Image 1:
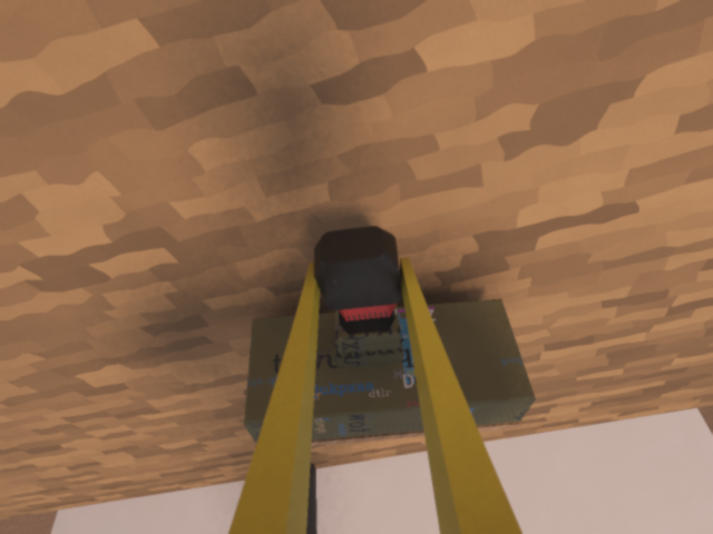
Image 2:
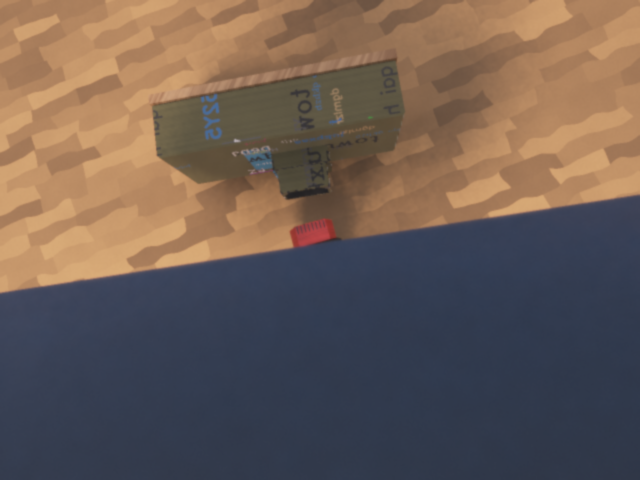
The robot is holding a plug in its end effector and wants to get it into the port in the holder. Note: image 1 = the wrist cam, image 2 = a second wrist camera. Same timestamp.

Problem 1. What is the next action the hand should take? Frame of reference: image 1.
Tilt the plug's tail end 6° to the right and 5° away from the viewer, pivoting on its tip. Twist it 2° anticlockwise, as seen from its tail end. Move the plug 4.7 mm away from the viewer. Then slide it straight in.
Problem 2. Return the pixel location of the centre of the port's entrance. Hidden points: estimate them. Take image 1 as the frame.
(366, 317)
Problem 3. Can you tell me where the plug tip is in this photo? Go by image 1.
(367, 302)
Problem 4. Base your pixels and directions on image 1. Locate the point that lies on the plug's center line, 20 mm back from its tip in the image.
(358, 269)
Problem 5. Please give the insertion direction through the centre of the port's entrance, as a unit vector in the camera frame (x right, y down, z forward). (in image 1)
[0.04, 0.63, 0.78]
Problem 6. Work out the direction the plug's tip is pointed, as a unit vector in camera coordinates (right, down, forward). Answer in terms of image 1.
[0.15, 0.55, 0.82]
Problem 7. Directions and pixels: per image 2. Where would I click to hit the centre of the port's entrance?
(306, 193)
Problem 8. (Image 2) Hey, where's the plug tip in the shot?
(310, 225)
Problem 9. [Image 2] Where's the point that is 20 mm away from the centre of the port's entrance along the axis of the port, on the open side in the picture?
(312, 234)
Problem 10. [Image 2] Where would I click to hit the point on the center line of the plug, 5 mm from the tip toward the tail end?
(313, 236)
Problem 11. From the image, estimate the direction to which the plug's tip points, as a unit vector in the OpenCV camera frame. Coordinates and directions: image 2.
[-0.25, -0.94, 0.22]
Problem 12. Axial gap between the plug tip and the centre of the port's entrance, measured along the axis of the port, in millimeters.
16.6 mm
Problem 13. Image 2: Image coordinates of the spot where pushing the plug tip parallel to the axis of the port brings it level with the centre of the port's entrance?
(305, 190)
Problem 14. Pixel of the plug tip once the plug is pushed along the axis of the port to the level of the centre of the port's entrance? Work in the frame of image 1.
(368, 329)
